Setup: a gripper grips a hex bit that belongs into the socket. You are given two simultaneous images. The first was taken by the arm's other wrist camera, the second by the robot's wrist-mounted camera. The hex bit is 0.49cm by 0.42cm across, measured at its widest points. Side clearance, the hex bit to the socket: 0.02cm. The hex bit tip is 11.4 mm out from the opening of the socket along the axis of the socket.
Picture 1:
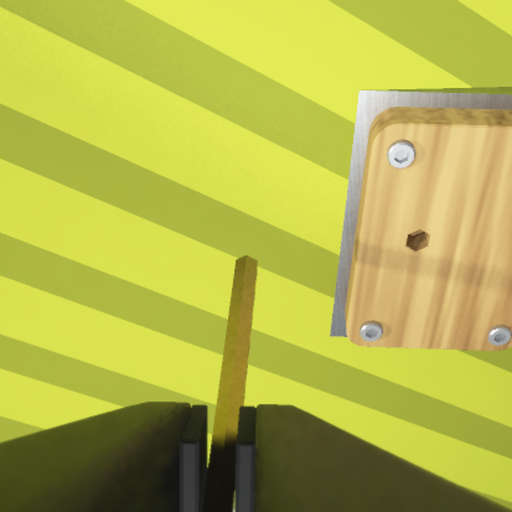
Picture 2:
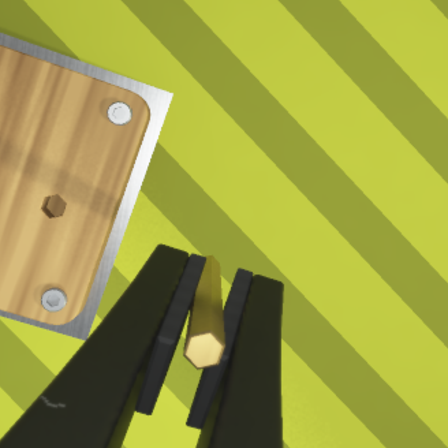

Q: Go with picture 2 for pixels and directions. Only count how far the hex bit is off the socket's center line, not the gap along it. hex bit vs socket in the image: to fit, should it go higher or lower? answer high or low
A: high

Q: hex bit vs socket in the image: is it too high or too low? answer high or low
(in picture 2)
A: low

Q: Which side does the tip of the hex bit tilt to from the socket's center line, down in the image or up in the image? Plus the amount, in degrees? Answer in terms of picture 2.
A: up, 1°
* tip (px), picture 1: (246, 264)
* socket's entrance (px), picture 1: (418, 241)
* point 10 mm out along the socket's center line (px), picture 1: (424, 269)
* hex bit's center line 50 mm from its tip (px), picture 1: (224, 455)
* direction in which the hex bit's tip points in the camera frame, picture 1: [0.07, -0.74, 0.67]
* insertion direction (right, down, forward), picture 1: [0.03, -0.74, 0.67]
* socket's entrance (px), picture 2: (53, 206)
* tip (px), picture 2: (208, 265)
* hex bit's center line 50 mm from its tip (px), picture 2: (206, 304)
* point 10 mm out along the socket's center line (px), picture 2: (42, 208)
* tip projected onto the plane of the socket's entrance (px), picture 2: (210, 260)
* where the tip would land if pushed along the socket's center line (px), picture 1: (248, 232)
